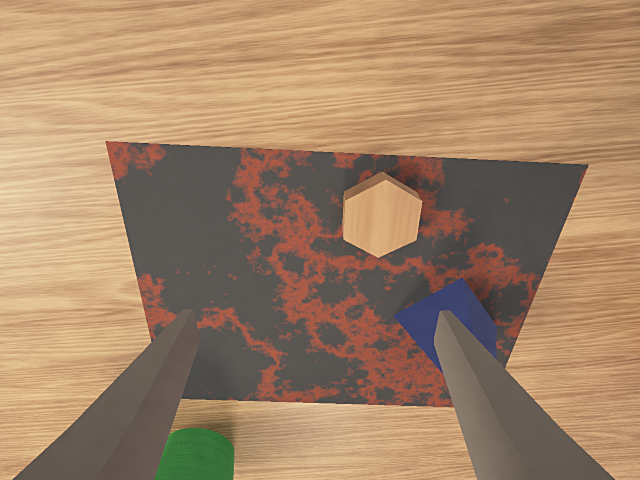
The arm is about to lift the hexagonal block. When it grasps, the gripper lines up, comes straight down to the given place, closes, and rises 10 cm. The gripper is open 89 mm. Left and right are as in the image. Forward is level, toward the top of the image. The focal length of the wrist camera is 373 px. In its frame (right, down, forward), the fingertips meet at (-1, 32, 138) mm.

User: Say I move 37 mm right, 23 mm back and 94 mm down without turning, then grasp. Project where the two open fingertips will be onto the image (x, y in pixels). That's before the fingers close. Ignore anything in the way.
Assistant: (306, 249) and (449, 250)

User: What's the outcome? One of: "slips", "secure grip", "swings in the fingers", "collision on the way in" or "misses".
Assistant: slips
